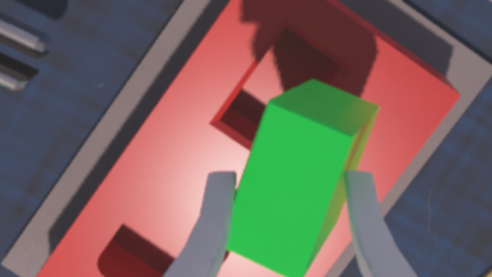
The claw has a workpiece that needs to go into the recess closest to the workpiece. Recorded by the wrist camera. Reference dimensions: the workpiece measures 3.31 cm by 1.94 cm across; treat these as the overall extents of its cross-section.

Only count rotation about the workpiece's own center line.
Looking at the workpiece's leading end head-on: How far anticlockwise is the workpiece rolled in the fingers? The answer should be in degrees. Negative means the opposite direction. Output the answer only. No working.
20
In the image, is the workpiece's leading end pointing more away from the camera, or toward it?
away
